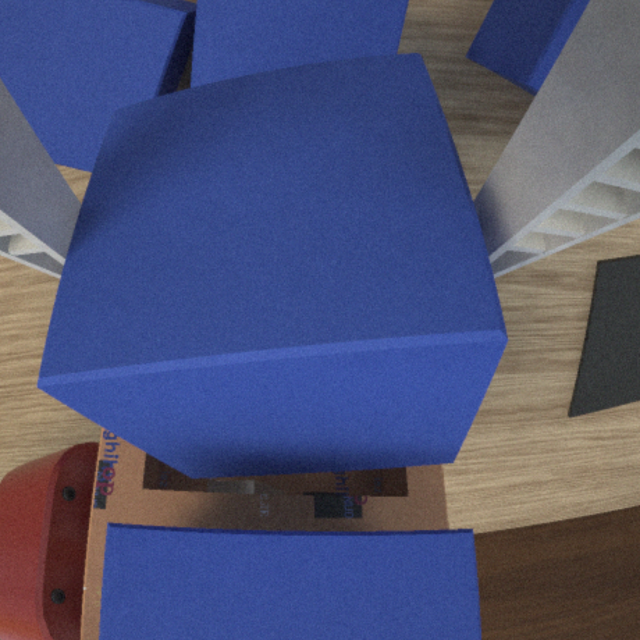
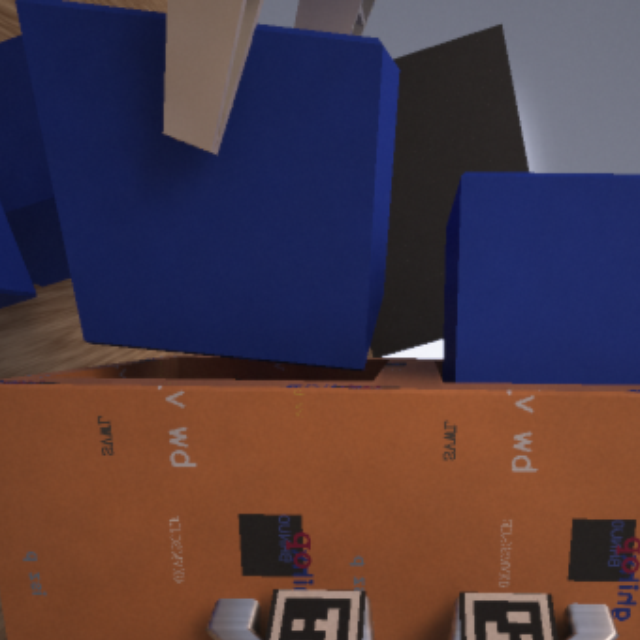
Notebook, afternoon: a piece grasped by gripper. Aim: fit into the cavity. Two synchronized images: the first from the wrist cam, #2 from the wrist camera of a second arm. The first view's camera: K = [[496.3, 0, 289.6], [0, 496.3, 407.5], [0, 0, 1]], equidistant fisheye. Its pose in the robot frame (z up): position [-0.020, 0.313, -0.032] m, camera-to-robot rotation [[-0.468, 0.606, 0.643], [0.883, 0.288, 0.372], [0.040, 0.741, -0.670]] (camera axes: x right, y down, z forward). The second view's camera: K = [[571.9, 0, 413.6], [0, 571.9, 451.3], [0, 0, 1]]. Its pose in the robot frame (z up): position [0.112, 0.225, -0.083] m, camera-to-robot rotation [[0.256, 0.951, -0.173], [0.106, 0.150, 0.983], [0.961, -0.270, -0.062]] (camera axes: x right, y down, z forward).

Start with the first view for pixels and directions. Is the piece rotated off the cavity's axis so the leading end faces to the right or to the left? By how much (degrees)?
16.1° right
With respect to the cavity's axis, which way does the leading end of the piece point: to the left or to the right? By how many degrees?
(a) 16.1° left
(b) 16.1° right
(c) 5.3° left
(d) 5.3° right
b
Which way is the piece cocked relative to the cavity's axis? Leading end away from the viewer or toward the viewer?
Away
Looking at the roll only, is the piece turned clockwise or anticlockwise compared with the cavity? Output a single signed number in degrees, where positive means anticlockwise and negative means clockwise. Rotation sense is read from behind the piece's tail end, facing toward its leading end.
0.0
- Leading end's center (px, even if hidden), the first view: [315, 352]
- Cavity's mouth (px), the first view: [278, 374]
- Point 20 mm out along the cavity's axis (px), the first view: [286, 330]
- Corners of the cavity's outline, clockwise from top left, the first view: [171, 275], [385, 288], [408, 496], [142, 489]
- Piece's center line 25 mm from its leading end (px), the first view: [295, 296]
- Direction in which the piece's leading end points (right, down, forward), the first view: [0.20, 0.34, 0.92]
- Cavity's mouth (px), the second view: [253, 366]
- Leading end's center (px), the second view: [260, 317]
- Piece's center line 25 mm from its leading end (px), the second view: [256, 211]
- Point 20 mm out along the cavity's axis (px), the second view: [249, 281]
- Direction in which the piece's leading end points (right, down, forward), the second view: [-0.10, 0.86, 0.51]
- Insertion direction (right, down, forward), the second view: [-0.01, 0.97, 0.22]
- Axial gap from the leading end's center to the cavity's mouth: 11.8 mm
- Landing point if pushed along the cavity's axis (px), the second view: [262, 364]
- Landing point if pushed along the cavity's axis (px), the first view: [308, 376]
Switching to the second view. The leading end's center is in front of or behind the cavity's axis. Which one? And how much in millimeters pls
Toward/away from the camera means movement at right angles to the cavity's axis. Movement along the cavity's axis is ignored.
7.4 mm behind
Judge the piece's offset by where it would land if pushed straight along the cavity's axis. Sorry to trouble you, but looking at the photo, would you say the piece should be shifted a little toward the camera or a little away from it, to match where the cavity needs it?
toward
